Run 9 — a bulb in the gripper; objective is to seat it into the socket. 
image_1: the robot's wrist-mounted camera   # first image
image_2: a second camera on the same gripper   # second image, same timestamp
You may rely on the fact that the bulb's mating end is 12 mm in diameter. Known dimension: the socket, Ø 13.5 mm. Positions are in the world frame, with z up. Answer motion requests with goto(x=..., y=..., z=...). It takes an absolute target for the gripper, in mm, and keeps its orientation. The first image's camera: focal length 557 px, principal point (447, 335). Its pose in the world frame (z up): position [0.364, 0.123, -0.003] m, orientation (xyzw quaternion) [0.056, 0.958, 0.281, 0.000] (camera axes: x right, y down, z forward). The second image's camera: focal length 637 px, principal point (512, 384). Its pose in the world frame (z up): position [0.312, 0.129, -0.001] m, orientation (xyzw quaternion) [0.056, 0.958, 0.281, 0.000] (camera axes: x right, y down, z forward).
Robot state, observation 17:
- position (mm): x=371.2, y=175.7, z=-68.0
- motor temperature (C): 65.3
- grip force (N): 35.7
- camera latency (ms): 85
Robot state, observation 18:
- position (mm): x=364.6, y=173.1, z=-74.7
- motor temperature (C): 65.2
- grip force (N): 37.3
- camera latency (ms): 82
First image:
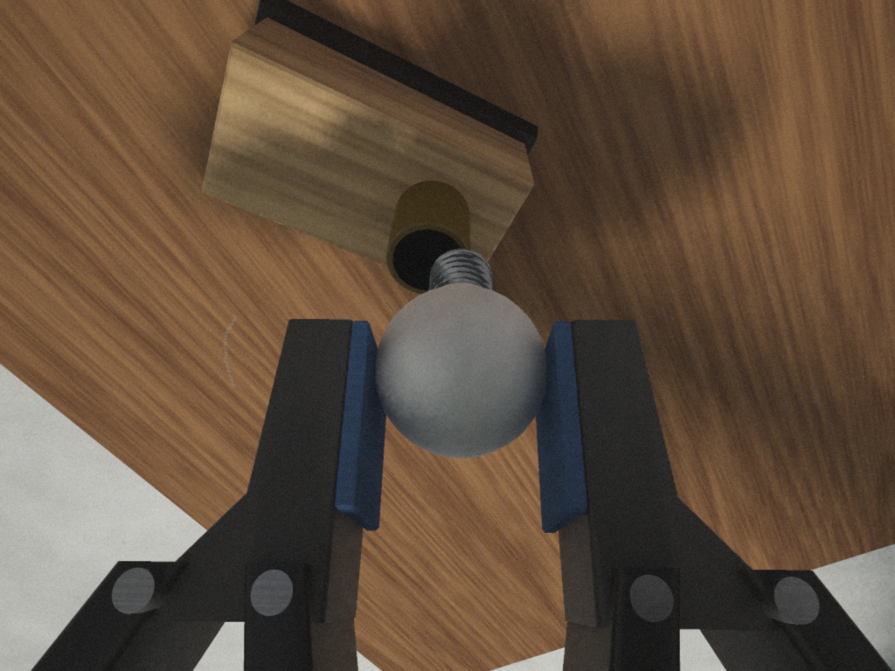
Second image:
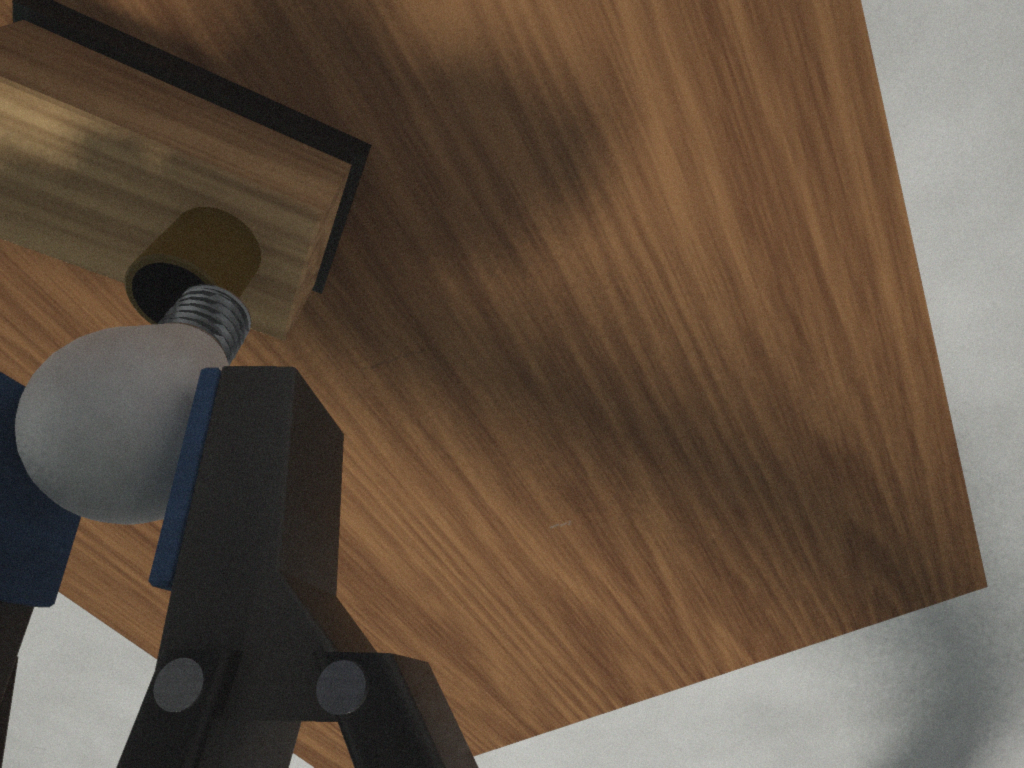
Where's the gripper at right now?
x=364.6, y=173.1, z=-74.7

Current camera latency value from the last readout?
82 ms

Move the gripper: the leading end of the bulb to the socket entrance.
goto(x=370.6, y=169.8, z=-74.9)
